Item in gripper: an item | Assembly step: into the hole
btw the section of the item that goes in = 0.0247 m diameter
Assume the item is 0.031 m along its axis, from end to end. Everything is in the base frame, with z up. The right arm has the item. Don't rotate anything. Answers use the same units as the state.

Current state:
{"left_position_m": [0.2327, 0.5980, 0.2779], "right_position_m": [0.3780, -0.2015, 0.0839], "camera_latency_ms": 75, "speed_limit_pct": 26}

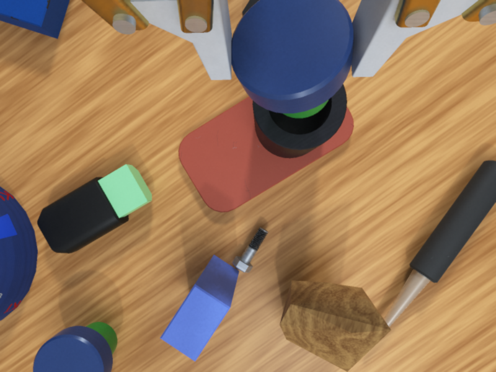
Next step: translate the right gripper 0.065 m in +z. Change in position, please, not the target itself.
[0.0000, 0.0000, 0.0650]
